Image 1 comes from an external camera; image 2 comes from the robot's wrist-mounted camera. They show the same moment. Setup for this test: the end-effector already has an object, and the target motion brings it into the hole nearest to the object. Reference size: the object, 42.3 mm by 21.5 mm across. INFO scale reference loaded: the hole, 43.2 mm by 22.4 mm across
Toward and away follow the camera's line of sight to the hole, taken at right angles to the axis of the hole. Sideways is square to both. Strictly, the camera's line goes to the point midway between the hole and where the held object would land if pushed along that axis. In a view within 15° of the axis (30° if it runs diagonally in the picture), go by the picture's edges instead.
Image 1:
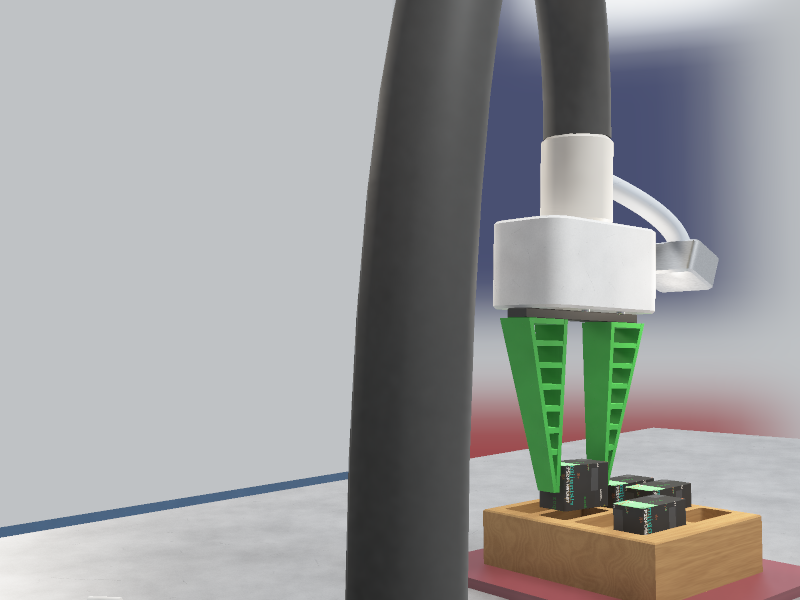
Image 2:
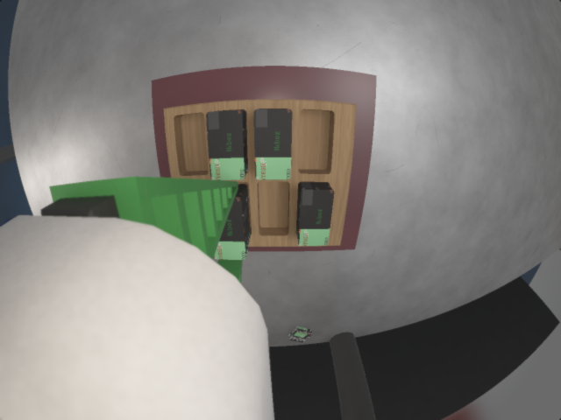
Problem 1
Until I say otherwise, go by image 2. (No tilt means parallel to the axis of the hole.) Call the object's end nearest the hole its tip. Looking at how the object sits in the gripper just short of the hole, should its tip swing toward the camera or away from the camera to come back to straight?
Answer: Its tip should swing 2° toward the camera.
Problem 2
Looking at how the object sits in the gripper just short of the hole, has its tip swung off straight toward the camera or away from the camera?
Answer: Its tip has swung 2° away from the camera.
